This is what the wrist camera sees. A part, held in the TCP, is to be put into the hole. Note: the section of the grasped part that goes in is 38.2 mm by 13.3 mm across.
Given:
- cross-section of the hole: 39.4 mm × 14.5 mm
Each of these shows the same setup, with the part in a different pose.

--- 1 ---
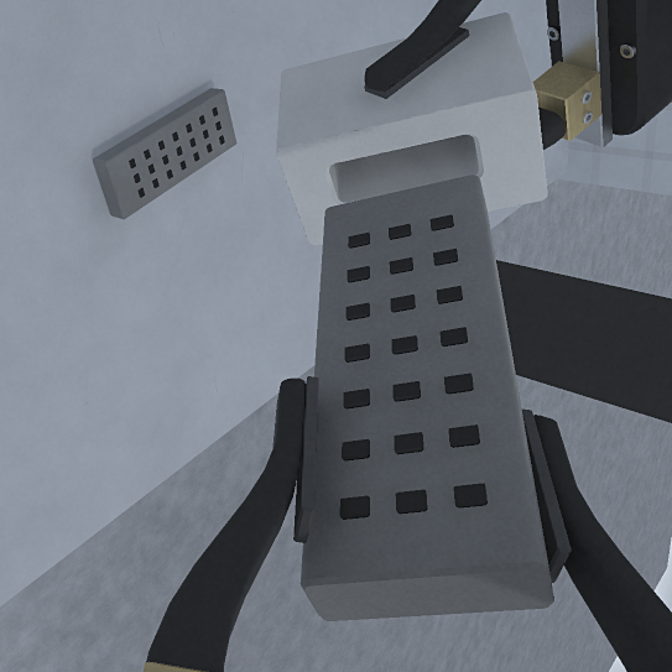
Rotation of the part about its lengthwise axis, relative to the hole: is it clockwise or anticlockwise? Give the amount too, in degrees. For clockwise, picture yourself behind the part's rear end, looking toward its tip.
Anticlockwise, 2 degrees
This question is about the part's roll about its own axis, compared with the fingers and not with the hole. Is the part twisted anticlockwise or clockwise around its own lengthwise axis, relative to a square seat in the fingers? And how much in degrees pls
Anticlockwise, 26 degrees
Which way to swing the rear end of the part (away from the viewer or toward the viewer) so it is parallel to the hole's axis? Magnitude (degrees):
Away, 4 degrees
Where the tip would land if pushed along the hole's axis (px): (398, 151)
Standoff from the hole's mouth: 24.4 mm

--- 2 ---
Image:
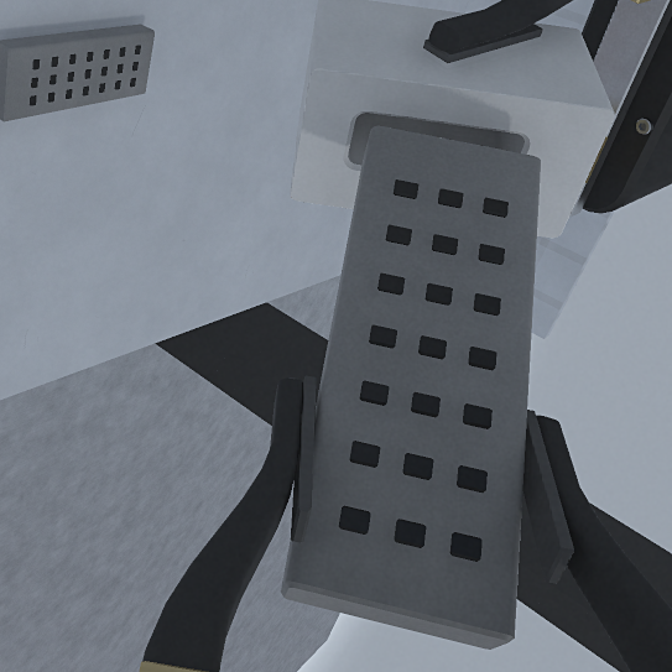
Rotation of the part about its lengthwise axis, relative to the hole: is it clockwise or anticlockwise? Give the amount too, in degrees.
0 degrees
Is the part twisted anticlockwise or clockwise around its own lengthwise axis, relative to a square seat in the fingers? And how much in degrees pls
Anticlockwise, 1 degree
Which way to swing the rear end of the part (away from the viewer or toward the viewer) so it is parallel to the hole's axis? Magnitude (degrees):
Toward, 15 degrees
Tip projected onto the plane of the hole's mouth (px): (448, 145)
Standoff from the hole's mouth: 4.7 mm

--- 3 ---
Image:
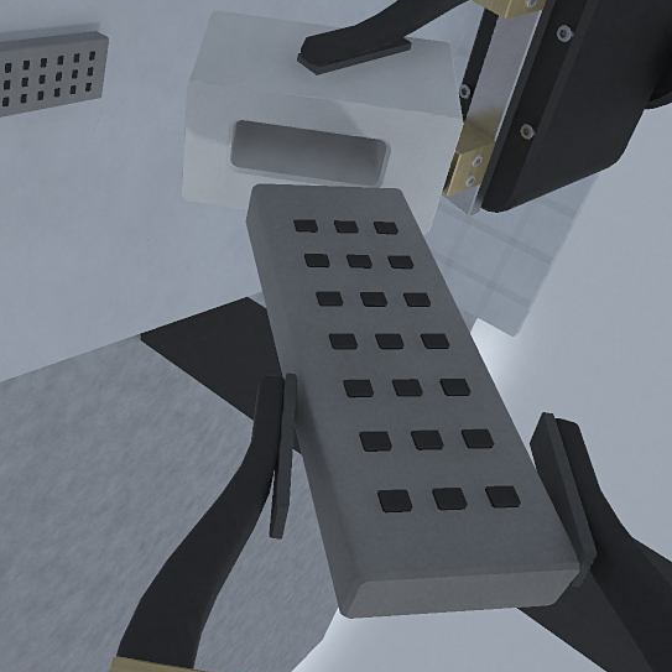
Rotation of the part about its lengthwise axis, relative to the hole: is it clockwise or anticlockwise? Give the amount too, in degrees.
Clockwise, 3 degrees
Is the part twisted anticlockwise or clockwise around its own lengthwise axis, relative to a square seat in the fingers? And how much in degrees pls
Clockwise, 3 degrees
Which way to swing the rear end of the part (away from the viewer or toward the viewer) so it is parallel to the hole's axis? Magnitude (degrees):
Toward, 1 degree
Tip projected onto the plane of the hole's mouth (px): (325, 172)
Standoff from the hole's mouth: 14.5 mm

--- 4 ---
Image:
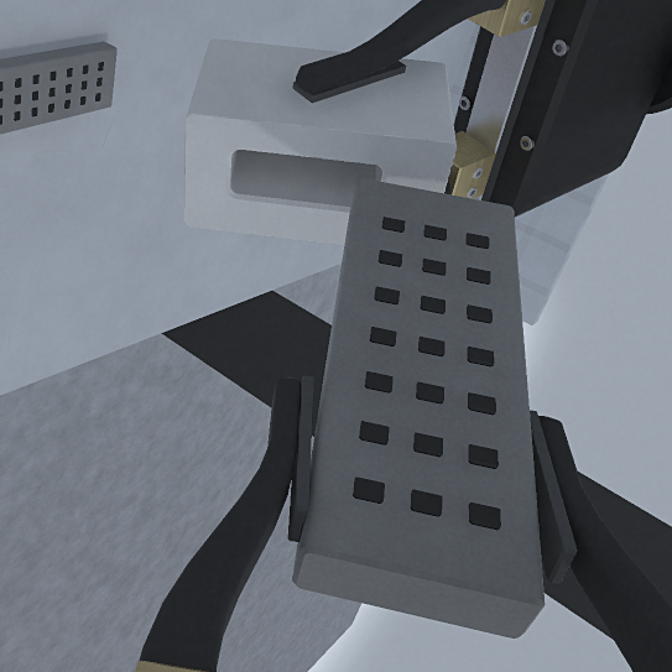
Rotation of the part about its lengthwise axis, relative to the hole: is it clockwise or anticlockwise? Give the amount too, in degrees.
Clockwise, 2 degrees
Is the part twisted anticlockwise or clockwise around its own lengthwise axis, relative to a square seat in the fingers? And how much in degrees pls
0 degrees
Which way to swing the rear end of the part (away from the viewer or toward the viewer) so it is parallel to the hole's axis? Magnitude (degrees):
Away, 1 degree
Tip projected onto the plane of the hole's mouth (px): (427, 182)
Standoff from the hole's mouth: 12.0 mm

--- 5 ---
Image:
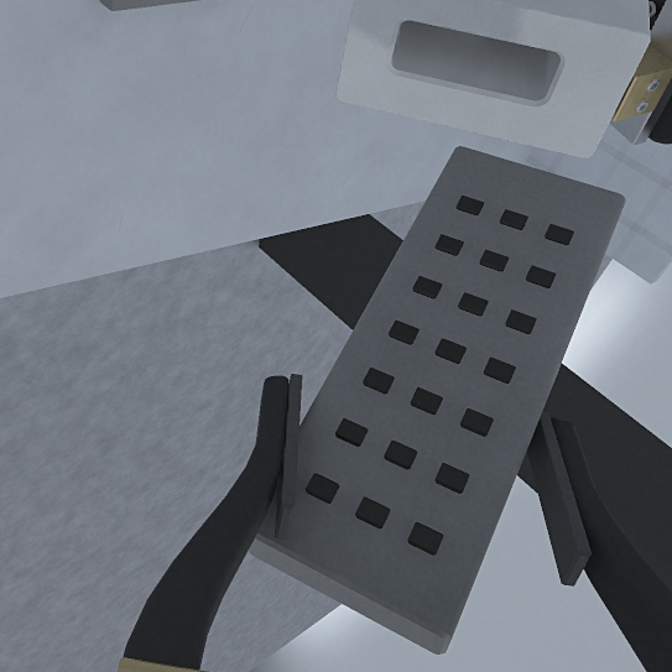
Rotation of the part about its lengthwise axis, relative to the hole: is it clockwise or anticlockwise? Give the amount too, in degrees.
Anticlockwise, 7 degrees
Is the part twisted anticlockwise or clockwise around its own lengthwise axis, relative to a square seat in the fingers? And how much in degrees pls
Anticlockwise, 10 degrees
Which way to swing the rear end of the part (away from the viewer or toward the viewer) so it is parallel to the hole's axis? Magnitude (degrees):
Toward, 7 degrees
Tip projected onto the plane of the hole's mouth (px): (541, 107)
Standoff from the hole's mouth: 31.1 mm

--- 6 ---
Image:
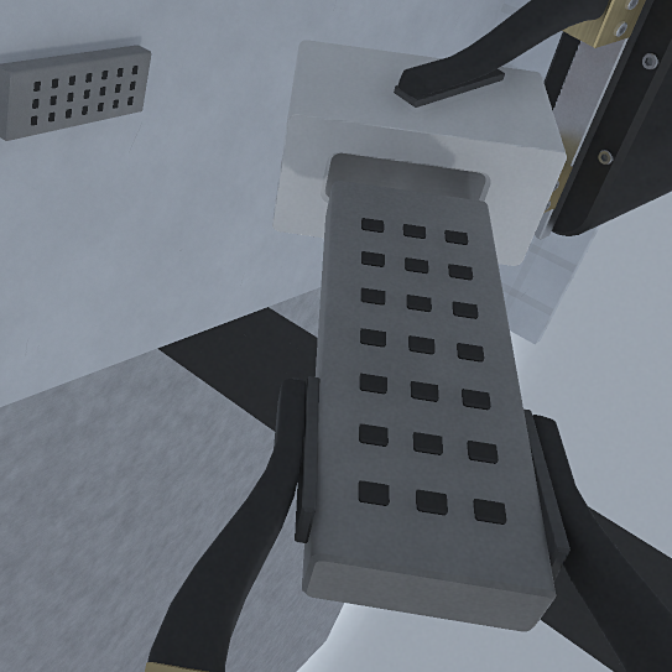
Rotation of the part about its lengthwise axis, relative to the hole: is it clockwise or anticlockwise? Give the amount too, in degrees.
0 degrees
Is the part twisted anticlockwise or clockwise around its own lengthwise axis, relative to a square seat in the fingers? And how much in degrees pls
0 degrees
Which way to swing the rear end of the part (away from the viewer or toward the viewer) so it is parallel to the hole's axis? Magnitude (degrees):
0 degrees
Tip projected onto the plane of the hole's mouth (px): (404, 188)
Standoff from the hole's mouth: 9.4 mm

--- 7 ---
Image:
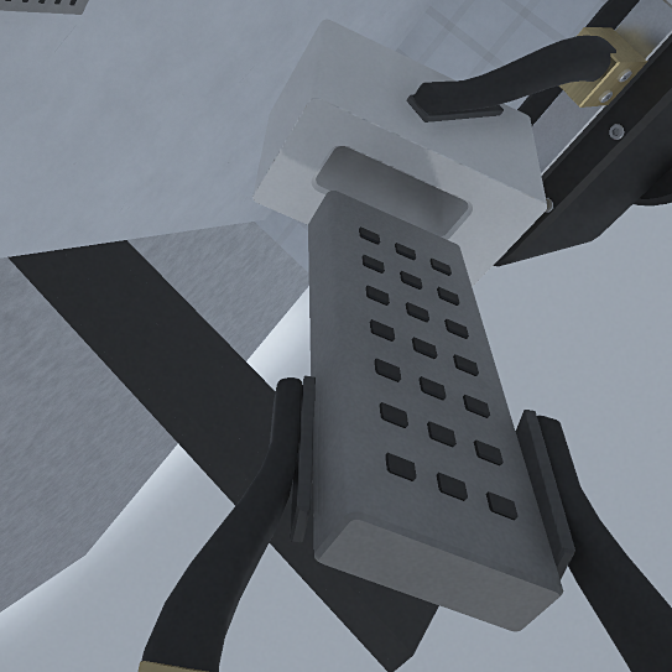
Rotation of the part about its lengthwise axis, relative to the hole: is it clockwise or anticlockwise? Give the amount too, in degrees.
0 degrees
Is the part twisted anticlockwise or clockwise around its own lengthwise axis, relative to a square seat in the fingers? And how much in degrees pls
Clockwise, 18 degrees
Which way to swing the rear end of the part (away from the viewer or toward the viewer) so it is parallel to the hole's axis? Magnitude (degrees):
Away, 10 degrees
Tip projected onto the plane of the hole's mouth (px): (384, 206)
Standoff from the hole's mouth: 12.1 mm

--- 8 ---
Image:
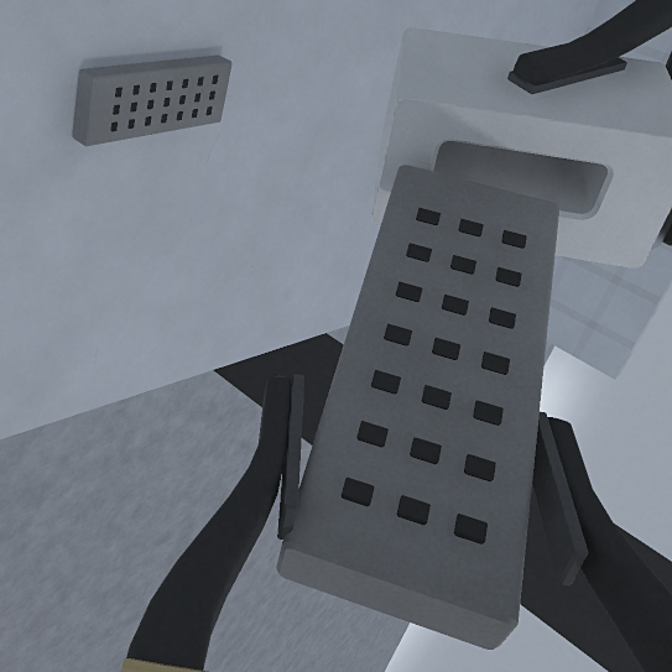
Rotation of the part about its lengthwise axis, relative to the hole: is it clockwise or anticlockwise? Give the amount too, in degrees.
Clockwise, 2 degrees
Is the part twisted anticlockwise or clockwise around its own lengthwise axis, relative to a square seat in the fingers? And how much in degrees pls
Anticlockwise, 1 degree
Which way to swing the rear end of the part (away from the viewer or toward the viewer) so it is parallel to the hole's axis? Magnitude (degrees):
Toward, 5 degrees
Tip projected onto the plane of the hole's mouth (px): (471, 190)
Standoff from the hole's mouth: 5.2 mm
